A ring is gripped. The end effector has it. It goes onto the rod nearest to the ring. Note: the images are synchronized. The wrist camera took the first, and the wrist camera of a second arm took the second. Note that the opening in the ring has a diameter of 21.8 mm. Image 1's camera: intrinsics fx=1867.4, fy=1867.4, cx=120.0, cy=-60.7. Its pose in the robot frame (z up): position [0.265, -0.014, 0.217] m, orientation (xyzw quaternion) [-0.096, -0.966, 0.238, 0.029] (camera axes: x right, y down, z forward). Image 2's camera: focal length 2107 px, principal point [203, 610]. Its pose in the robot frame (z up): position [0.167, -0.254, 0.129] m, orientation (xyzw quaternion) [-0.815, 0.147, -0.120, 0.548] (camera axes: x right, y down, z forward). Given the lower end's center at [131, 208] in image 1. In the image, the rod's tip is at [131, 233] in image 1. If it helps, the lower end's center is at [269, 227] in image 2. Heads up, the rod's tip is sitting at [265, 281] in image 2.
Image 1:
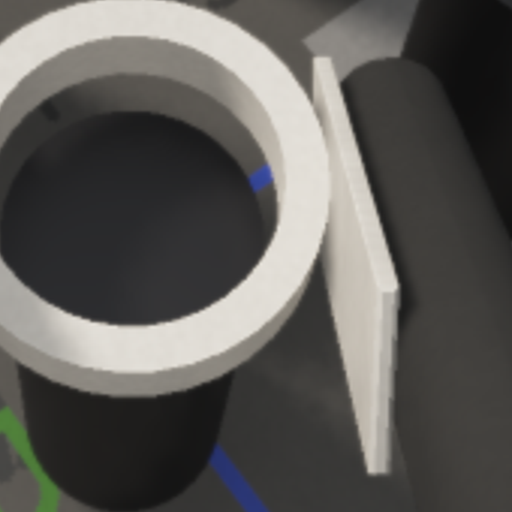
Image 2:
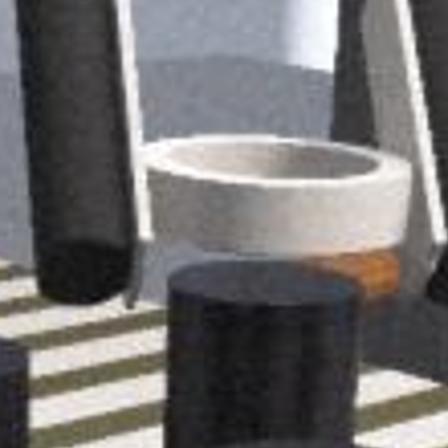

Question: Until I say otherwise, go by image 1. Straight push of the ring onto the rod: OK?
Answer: Yes. It's lined up and straight, so slide it straight on.
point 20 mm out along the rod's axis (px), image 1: [136, 135]
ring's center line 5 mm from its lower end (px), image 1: [131, 184]
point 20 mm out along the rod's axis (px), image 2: [274, 82]
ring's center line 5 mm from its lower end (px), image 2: [272, 177]
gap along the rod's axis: 6 mm
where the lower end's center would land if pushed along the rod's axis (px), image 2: [266, 281]
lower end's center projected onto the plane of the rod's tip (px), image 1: [130, 233]
